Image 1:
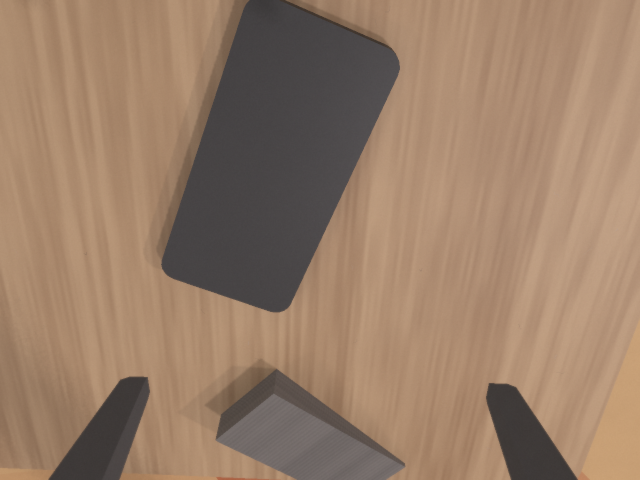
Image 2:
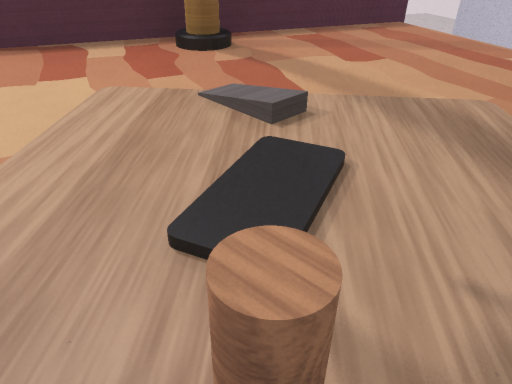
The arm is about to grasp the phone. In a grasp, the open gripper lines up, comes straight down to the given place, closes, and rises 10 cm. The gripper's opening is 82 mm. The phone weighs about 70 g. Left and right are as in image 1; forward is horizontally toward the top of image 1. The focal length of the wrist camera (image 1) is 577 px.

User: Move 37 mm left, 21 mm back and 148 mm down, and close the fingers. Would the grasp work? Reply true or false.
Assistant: false

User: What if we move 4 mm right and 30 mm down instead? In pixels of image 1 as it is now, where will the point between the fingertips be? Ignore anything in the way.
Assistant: [334, 314]

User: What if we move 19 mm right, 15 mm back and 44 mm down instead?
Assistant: [379, 327]

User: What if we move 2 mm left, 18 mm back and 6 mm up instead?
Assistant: [309, 461]

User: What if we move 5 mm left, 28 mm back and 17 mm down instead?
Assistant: [301, 420]
